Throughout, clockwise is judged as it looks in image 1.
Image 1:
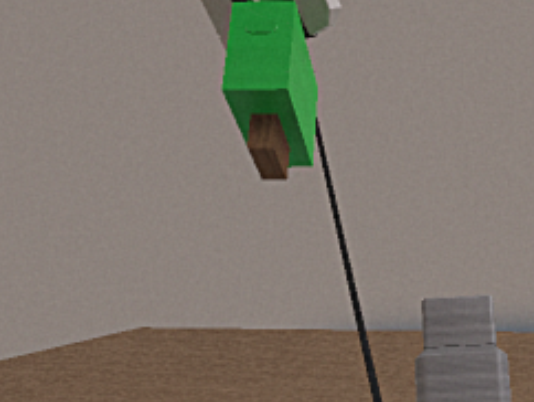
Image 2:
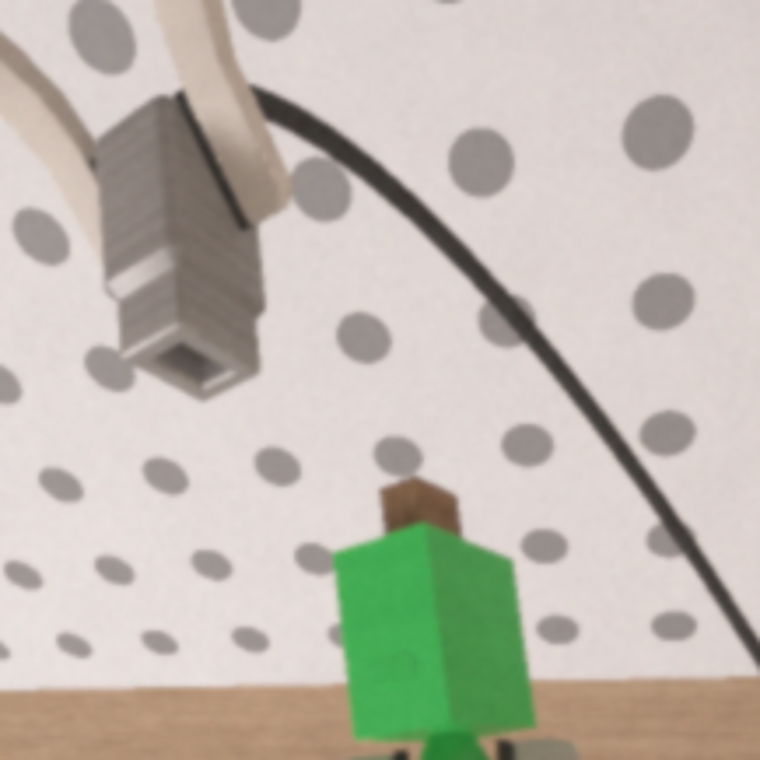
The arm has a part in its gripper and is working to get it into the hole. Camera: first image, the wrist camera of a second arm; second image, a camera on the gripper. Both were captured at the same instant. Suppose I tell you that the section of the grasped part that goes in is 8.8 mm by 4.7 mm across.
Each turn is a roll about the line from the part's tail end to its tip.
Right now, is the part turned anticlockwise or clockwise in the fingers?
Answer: Clockwise
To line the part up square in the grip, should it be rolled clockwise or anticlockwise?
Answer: Anticlockwise
